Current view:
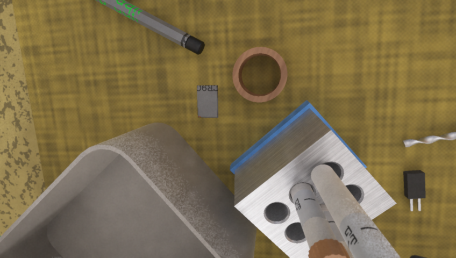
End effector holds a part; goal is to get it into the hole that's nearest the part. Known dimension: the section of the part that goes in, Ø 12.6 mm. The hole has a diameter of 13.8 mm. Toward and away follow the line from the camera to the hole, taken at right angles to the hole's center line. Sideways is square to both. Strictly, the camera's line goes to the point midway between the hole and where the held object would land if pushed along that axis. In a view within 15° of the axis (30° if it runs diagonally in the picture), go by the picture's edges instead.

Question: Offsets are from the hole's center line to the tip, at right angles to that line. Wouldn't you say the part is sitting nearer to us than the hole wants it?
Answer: Yes

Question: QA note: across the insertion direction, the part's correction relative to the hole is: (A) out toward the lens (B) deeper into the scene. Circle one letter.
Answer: B

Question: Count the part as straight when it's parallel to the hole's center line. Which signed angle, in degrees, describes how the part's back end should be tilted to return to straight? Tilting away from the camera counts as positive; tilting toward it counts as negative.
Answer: +4°

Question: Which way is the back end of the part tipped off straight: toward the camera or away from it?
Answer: The back end is tipped toward the camera.

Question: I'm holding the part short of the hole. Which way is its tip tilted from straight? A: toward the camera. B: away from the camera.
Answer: B

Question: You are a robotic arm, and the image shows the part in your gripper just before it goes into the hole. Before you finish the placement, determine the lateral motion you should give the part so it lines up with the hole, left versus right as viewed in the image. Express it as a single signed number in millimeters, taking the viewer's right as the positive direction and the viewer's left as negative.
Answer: +3 mm

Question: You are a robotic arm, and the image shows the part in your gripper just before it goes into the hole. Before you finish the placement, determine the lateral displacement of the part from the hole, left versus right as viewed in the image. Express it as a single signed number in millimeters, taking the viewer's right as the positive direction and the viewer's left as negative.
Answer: -3 mm

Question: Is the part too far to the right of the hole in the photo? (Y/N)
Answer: N
